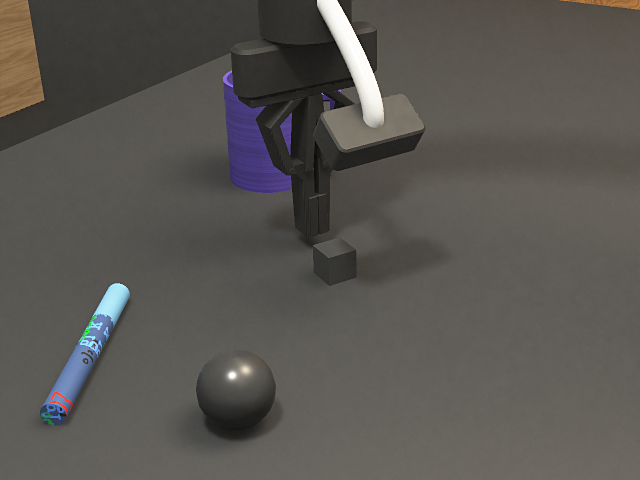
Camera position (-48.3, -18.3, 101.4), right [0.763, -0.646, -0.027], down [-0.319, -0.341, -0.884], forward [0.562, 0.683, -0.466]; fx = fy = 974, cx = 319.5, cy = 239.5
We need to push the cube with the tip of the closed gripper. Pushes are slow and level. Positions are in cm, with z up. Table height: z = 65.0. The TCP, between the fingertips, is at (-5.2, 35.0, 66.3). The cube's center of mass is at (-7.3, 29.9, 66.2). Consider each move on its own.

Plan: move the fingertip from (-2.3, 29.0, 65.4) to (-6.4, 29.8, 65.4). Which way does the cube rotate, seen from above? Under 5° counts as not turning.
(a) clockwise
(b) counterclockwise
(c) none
c

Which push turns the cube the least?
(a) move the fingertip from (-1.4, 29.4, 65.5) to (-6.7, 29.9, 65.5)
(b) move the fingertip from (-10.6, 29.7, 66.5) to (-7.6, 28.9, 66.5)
(a)

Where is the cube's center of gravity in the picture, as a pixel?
(334, 261)
